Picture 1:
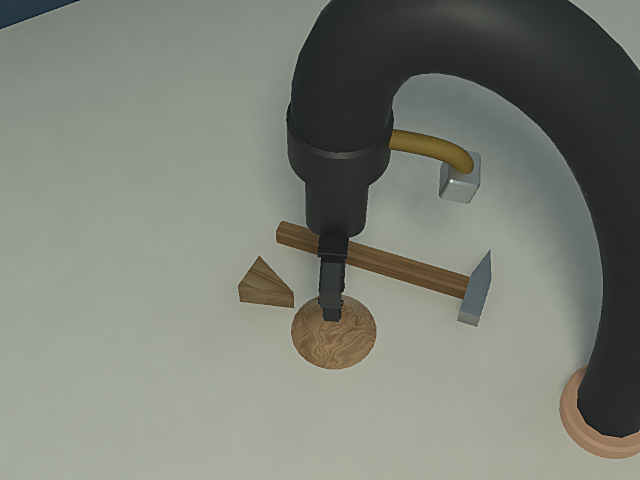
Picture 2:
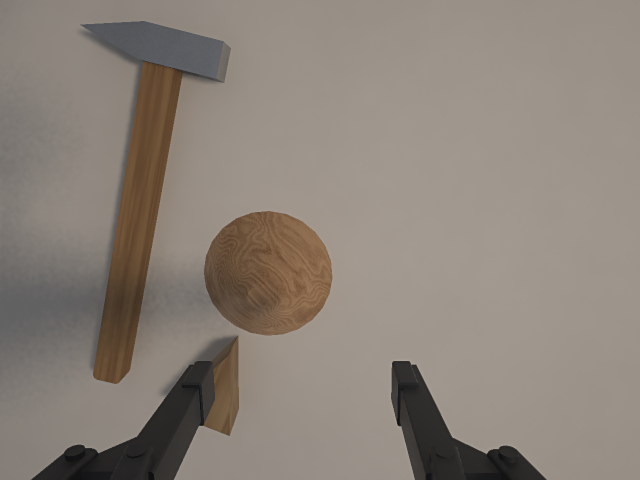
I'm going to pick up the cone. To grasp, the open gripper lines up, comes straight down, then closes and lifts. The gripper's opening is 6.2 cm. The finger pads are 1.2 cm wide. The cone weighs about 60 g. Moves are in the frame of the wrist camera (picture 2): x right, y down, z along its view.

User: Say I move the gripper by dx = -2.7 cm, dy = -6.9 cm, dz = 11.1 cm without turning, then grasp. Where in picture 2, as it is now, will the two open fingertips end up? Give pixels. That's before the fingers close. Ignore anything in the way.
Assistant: [209, 207] and [316, 206]

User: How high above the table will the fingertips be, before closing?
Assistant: 2.6 cm

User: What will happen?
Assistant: The fingers miss it, and close on air.

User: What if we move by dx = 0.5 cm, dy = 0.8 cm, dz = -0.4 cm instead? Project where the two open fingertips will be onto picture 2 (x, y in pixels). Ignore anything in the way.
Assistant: [225, 408] and [406, 409]

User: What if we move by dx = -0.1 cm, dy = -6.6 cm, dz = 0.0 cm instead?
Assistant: [212, 191] and [389, 190]
